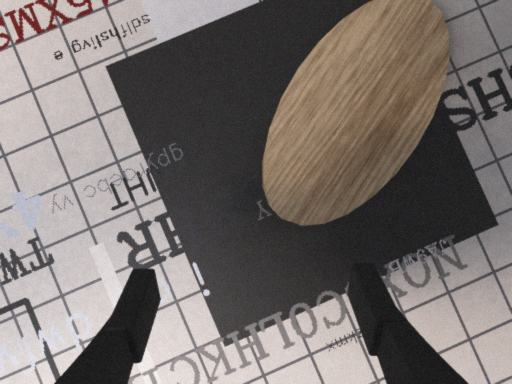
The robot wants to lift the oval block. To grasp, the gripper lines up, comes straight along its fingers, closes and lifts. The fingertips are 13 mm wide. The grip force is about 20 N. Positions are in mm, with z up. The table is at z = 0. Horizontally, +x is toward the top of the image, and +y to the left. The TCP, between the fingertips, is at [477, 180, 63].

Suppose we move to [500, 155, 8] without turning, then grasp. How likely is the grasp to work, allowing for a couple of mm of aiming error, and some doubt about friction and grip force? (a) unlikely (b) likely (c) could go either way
a
